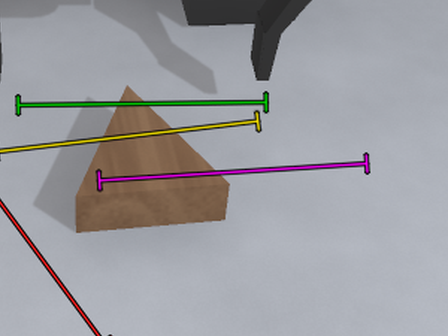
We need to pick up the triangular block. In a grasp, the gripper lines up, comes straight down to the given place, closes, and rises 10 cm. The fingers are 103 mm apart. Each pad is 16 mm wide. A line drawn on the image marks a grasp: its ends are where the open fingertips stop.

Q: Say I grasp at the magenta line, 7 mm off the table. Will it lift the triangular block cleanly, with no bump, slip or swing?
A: No
